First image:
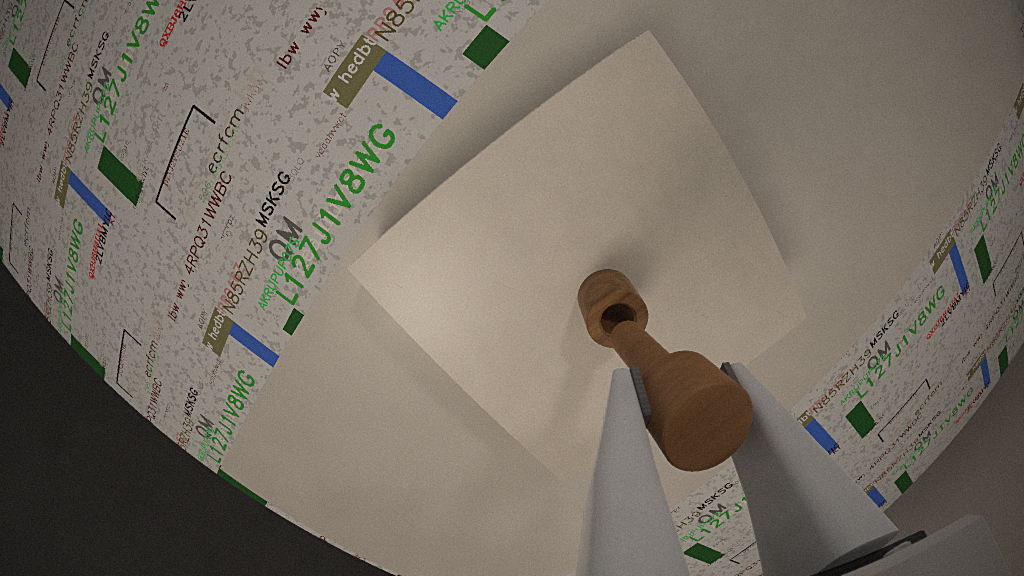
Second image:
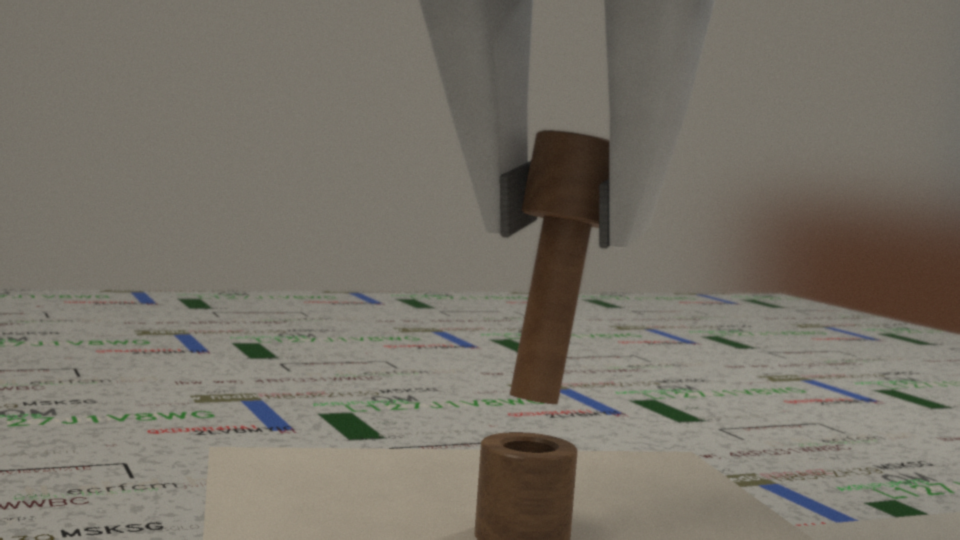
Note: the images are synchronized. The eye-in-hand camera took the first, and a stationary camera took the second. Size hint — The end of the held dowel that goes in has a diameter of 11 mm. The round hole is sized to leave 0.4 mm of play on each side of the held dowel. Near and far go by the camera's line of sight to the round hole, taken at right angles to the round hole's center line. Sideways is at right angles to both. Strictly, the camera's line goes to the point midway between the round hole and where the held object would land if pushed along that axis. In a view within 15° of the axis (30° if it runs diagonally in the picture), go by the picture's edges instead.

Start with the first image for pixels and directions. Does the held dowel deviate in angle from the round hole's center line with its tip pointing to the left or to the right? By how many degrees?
7° left
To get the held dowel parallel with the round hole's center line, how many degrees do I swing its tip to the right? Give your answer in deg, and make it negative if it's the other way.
7
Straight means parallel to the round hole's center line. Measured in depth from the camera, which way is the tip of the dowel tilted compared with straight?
Away from the camera
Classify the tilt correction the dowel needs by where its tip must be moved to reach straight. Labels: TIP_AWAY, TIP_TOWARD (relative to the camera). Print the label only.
TIP_TOWARD
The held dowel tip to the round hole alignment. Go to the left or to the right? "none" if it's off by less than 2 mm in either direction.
none
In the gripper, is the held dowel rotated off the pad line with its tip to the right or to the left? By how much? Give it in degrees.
3° left
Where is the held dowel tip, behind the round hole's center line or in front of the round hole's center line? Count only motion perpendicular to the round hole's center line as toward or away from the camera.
behind
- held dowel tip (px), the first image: [626, 337]
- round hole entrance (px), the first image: [618, 320]
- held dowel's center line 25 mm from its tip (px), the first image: [654, 367]
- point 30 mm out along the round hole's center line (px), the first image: [640, 367]
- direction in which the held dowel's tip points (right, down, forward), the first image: [-0.05, -0.21, 0.98]
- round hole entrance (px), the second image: [529, 444]
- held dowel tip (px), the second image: [533, 399]
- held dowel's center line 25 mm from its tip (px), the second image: [554, 288]
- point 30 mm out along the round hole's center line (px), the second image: [539, 312]
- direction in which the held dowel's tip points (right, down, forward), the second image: [-0.19, 0.98, -0.01]
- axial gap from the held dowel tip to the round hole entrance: 10.6 mm
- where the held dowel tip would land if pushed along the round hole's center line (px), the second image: [530, 445]
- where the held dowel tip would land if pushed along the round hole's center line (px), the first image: [619, 322]
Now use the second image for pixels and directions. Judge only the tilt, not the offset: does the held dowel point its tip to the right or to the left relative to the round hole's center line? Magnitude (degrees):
6° left
